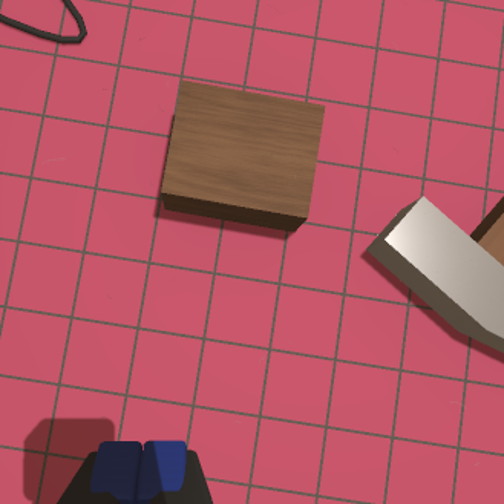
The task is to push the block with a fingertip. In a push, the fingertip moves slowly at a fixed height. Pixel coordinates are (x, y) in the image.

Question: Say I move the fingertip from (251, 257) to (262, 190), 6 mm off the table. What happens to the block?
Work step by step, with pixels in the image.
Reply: In the image, it goes mostly up.
The center of mass is at (241, 160). Projected to the push's height, it's at (239, 166).
The push's line passes right of the center of mass.
Pushing up, right of the center of mass, turns it counterclockwise.
Answer: It slides, and turns counterclockwise by about 20° (seen from above).
